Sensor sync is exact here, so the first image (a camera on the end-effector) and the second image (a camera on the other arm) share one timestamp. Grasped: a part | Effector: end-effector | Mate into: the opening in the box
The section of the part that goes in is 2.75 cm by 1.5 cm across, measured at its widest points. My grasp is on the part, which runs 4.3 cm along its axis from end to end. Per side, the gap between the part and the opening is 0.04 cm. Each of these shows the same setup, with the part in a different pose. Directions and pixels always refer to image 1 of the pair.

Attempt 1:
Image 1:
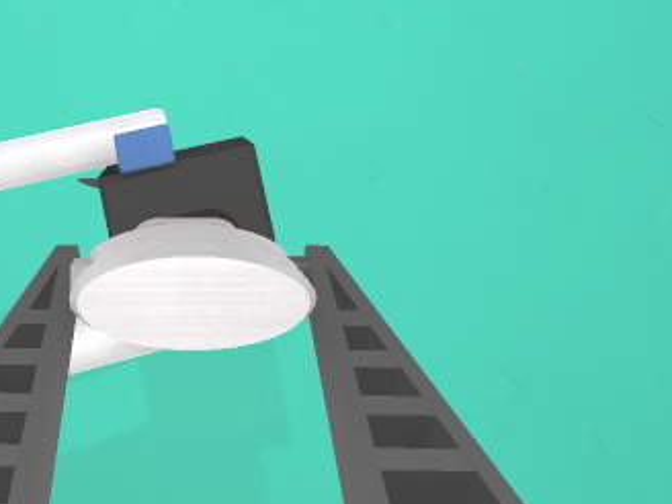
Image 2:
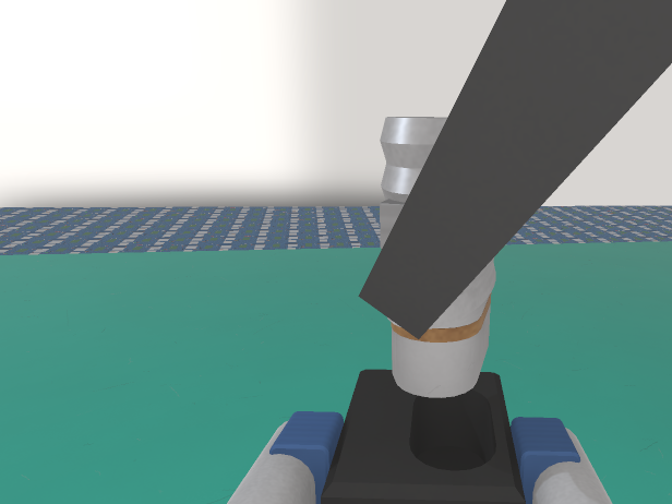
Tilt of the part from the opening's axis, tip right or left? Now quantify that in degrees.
1° left
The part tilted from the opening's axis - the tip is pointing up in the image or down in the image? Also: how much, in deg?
1° down
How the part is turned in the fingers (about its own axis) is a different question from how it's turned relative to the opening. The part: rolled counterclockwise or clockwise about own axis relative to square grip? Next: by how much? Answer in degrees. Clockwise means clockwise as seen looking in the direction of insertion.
0°
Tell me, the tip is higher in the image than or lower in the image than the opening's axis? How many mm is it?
2 mm higher
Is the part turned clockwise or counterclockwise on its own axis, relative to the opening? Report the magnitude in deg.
12° clockwise
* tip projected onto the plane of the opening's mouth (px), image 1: (185, 237)

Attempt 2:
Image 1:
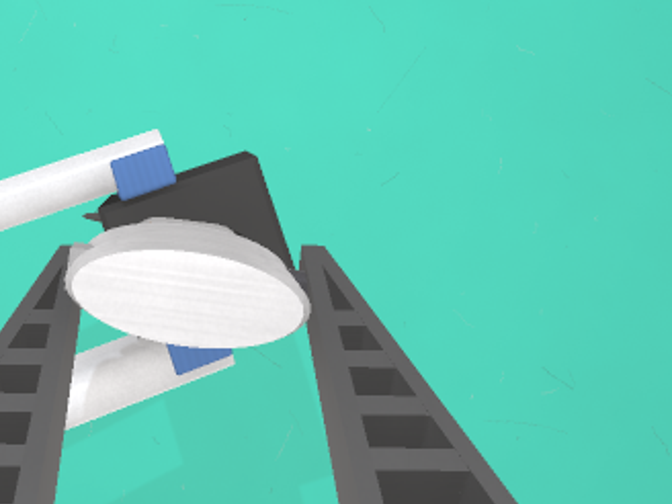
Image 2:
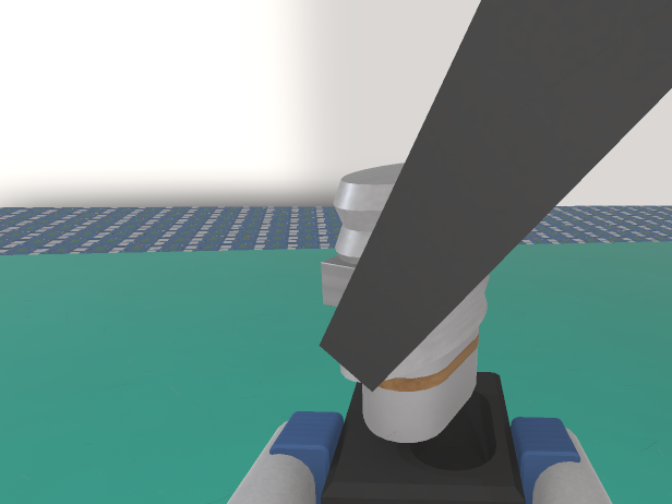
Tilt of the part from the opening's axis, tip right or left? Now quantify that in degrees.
0°
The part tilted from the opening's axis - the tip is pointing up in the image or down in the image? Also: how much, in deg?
0°
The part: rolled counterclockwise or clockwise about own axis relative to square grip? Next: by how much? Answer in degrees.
7° clockwise
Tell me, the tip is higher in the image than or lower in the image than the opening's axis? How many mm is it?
5 mm higher
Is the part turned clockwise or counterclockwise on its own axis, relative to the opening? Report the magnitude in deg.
25° clockwise
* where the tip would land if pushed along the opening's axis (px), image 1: (185, 247)

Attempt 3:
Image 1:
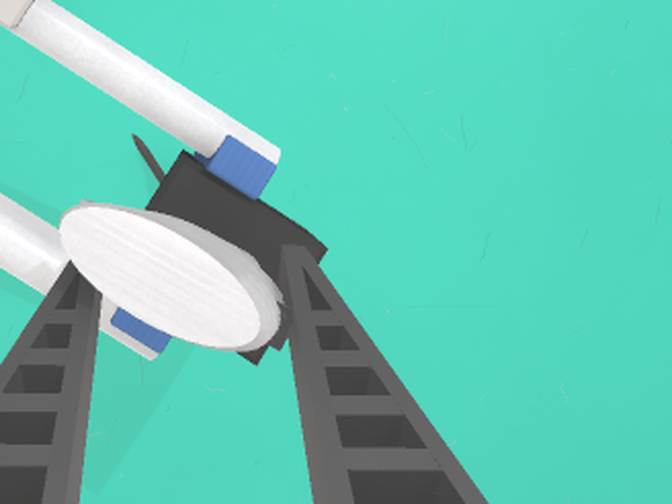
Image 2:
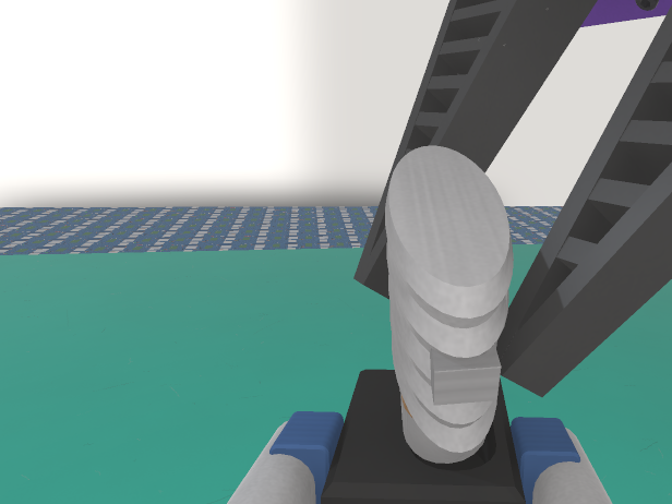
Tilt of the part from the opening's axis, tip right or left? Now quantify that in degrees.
15° right
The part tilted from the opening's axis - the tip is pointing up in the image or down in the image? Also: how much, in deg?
10° down
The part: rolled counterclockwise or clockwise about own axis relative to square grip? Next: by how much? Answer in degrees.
27° clockwise
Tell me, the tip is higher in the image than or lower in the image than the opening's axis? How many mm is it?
2 mm higher
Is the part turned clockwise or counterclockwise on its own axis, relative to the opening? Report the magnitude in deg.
8° counterclockwise
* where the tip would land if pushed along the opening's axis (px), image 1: (207, 264)
